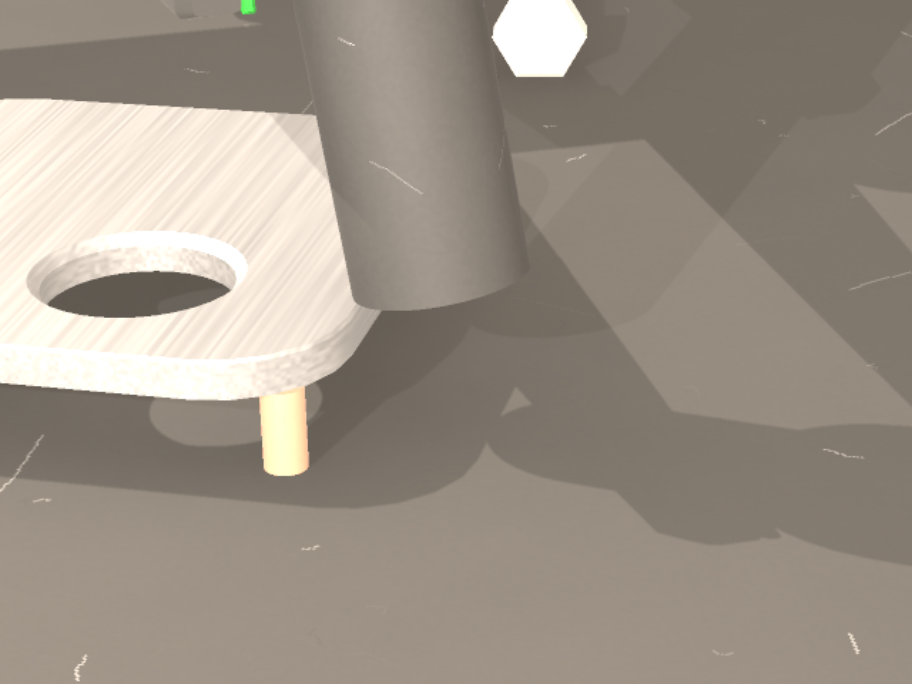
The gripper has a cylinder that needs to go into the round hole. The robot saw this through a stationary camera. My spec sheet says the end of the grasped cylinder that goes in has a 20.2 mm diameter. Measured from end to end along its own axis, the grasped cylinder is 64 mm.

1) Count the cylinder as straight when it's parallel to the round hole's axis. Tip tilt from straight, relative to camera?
7° toward the camera.
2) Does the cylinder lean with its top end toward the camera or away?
away
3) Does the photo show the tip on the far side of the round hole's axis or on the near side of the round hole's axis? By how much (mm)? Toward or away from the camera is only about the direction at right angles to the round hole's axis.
11.8 mm to the near side
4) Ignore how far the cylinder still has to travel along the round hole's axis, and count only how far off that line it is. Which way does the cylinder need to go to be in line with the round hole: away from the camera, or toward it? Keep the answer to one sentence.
It needs to go away from the camera.
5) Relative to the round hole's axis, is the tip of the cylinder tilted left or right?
Right
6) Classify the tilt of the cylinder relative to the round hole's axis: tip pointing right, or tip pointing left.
Right
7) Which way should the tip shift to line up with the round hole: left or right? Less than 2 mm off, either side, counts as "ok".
Left
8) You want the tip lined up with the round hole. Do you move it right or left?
Left
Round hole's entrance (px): (137, 272)
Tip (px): (441, 280)
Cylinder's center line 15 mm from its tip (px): (416, 150)
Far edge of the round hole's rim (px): (139, 235)
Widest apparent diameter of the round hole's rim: 198 px
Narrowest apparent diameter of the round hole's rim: 76 px
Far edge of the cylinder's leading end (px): (436, 256)
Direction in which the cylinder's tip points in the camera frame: [0.19, 0.92, 0.36]
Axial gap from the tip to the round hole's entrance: 2.1 mm
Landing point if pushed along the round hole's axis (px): (441, 297)
